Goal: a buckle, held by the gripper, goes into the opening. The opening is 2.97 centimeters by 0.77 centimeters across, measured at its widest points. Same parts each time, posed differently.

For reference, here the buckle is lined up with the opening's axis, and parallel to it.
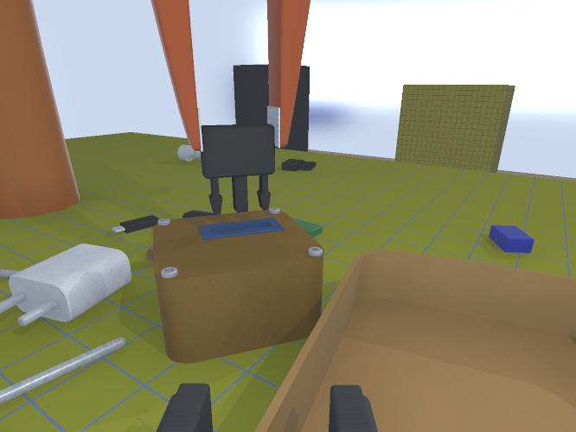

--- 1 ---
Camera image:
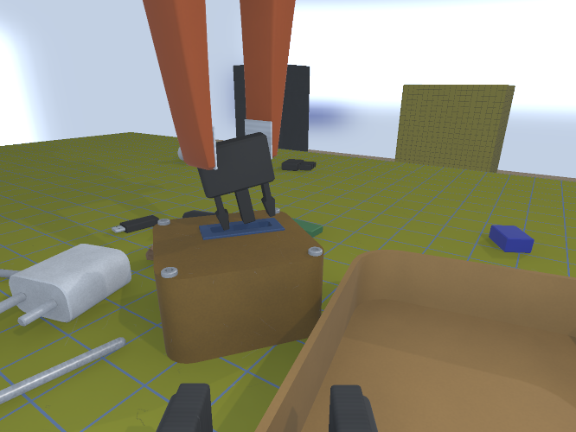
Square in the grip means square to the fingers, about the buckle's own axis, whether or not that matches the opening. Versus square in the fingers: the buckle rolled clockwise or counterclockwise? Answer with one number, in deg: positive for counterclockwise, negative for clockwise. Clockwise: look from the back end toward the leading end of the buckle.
-31
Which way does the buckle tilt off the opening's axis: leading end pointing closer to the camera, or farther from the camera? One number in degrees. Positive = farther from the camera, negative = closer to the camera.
+4
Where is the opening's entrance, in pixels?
(241, 226)

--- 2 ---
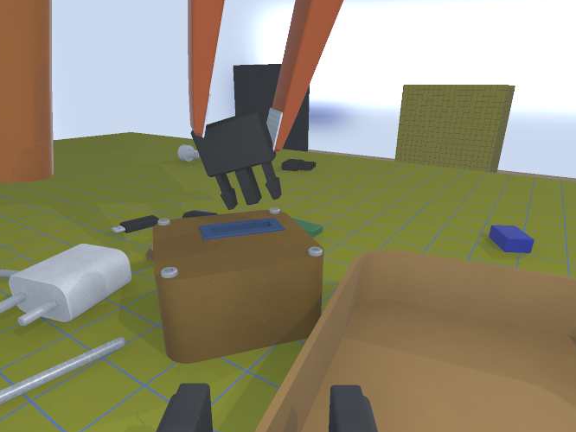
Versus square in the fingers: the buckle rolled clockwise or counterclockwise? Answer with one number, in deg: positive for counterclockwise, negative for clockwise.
-34
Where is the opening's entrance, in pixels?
(241, 226)

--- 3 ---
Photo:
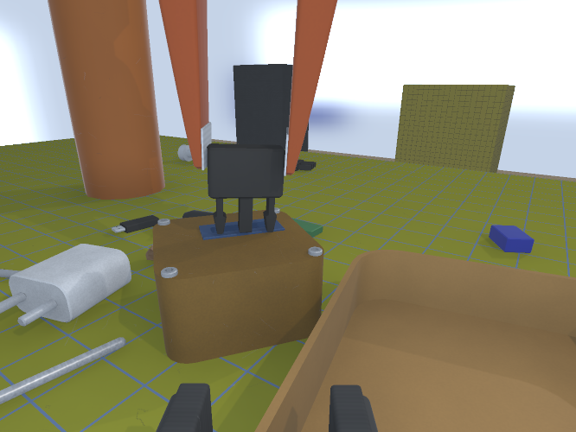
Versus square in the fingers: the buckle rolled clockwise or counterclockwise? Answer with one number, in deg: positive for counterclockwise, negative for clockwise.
+13
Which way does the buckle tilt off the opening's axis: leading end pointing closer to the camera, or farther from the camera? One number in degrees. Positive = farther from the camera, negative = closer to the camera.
+4
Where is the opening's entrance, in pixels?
(241, 226)

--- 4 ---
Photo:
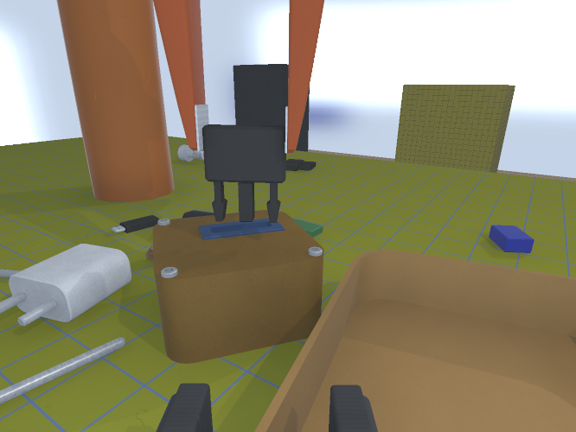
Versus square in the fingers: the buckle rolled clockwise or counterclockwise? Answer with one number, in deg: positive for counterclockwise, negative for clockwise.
0
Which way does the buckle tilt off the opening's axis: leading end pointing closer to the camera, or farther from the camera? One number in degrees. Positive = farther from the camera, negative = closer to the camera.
-2
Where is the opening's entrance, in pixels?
(241, 226)

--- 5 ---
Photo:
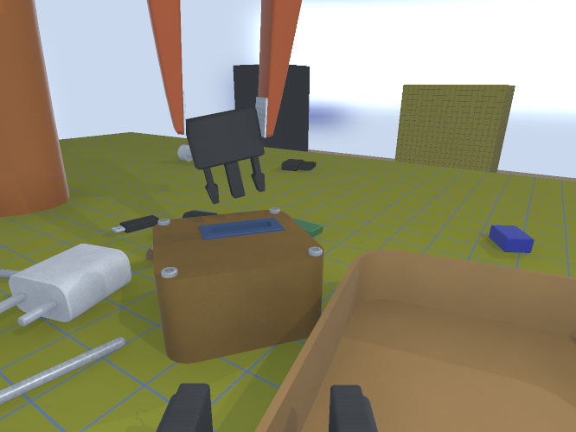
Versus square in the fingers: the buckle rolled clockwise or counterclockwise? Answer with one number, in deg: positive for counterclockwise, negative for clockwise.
0
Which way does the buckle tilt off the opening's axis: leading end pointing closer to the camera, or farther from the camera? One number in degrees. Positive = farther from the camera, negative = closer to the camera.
+1
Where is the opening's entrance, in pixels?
(241, 226)

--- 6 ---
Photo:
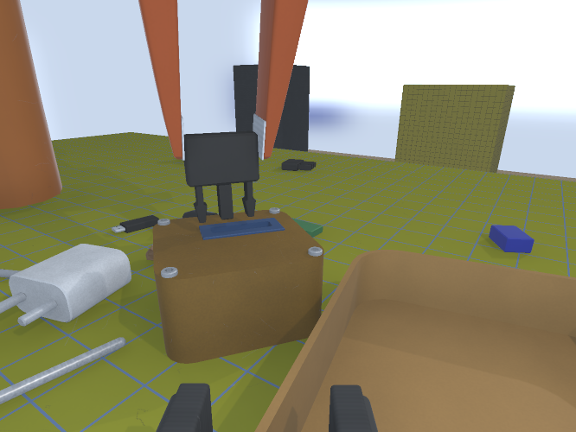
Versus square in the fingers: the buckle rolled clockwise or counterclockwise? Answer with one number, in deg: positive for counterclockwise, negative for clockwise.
0
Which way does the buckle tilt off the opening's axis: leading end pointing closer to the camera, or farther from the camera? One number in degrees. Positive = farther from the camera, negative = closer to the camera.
0
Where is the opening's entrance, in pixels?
(241, 226)

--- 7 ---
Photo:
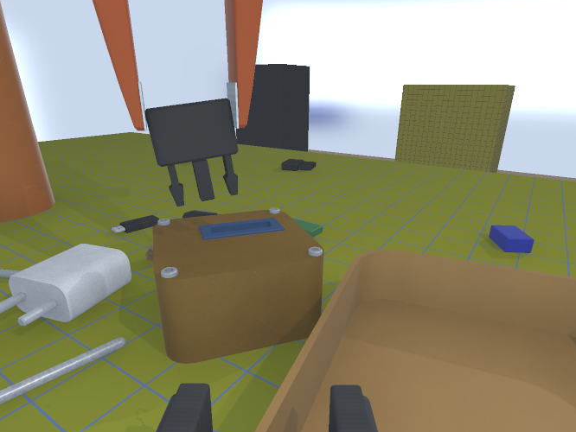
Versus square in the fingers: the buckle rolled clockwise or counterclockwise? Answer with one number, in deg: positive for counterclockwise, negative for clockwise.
0
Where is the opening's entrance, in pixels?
(241, 226)
